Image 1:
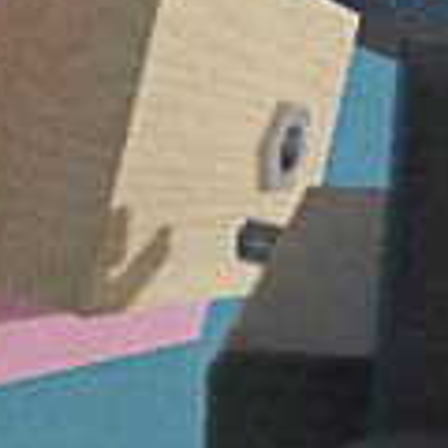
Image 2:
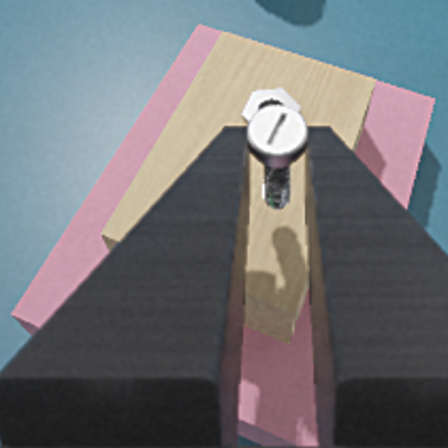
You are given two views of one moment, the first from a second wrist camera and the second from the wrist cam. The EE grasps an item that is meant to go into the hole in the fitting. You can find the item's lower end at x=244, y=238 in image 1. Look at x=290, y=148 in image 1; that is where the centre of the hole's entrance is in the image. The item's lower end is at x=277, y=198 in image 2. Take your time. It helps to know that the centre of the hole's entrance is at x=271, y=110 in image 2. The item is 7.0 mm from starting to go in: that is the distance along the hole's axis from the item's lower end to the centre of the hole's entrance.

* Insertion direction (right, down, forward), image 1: [-0.86, -0.19, 0.47]
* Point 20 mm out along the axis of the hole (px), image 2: x=274, y=61
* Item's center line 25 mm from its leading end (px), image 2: x=277, y=137
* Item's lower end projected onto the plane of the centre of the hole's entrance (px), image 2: x=276, y=212
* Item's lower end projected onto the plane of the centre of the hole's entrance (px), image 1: x=196, y=223
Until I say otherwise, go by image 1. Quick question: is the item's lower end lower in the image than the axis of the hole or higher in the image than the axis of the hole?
Lower
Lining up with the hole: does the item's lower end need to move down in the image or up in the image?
Up
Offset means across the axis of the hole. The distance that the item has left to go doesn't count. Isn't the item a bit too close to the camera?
Yes
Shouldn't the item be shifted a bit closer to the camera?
No
